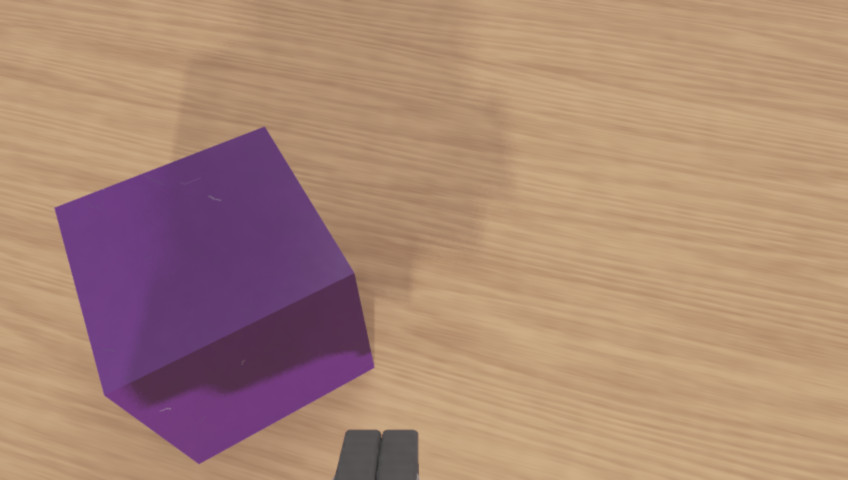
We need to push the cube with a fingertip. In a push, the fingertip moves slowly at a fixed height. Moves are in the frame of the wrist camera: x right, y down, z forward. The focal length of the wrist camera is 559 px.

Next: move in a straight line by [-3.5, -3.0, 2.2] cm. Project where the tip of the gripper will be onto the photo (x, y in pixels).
[248, 309]

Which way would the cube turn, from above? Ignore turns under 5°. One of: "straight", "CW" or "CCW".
straight
